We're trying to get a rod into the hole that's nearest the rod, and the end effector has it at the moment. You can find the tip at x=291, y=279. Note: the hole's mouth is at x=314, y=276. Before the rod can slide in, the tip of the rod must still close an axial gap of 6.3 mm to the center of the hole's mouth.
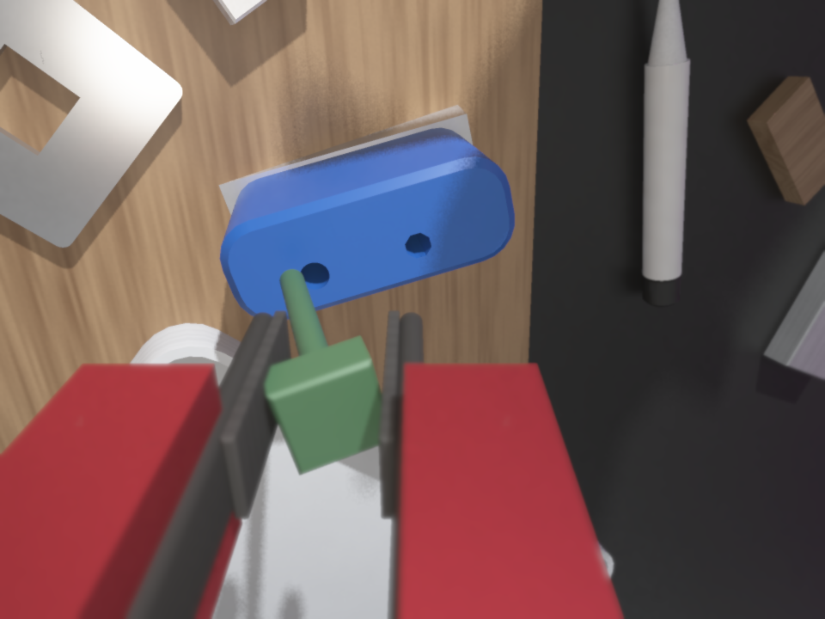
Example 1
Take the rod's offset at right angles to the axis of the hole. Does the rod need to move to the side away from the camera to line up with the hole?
Yes

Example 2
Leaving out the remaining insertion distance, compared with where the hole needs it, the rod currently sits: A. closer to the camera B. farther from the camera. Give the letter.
A

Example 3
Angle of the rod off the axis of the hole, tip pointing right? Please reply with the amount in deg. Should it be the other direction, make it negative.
-7

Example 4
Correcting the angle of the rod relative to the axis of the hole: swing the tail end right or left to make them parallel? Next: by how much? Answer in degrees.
Left, 7°

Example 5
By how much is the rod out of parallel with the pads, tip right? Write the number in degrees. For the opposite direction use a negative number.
-17

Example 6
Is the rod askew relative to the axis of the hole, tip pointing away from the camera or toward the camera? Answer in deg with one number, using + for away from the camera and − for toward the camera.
+1
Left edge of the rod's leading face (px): x=282, y=279
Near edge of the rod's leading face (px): x=291, y=271
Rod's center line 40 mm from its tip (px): x=328, y=398
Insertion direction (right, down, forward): [-0.16, -0.44, 0.88]
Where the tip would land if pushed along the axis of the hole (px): x=291, y=266
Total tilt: 7°
